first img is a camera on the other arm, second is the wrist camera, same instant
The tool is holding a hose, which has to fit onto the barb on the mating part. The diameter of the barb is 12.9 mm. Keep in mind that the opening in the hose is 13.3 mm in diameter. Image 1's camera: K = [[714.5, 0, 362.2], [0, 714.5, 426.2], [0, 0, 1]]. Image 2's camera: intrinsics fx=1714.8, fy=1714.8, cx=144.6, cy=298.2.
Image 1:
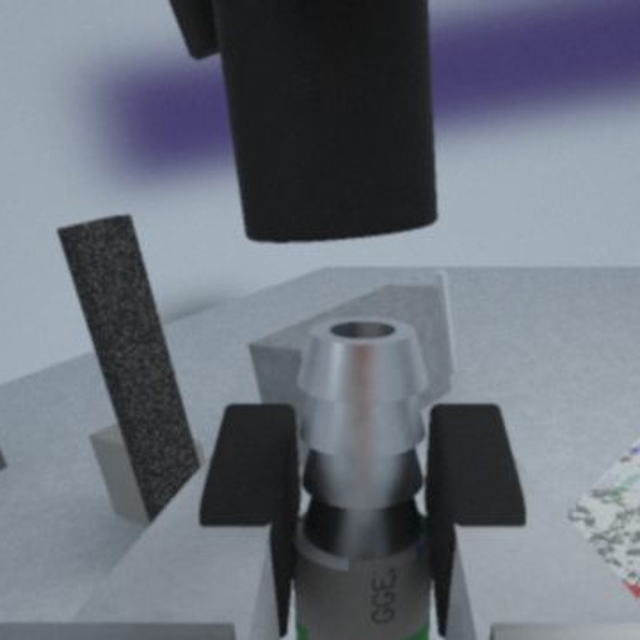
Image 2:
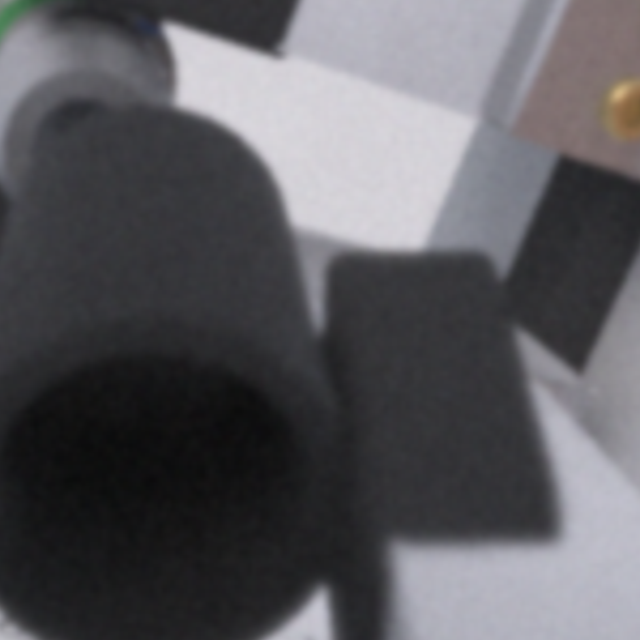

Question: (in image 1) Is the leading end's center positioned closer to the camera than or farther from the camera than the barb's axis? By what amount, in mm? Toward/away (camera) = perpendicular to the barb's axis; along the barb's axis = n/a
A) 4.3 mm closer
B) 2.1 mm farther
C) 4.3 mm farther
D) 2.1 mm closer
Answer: A
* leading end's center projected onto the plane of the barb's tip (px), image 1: (343, 342)
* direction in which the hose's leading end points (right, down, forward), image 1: [0.08, 0.93, 0.36]
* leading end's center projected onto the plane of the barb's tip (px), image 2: (138, 196)
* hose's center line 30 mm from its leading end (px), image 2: (150, 485)
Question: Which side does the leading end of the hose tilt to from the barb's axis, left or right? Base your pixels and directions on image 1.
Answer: right
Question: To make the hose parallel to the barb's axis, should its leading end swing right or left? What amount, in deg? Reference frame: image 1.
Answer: left, 5 degrees
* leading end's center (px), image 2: (148, 239)
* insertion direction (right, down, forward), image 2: [-0.06, -0.31, 0.95]
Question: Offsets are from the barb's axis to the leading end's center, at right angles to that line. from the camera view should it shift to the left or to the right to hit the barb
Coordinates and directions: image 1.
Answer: to the right
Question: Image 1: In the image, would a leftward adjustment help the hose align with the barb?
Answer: No
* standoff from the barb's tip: 9.9 mm
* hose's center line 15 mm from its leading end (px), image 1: (323, 30)
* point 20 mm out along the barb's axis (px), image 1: (362, 100)
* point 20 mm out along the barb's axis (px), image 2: (93, 235)
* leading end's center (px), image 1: (341, 229)
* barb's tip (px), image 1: (362, 329)
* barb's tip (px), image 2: (83, 148)
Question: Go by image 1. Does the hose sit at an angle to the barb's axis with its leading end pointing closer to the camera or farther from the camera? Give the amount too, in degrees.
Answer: closer, 2 degrees
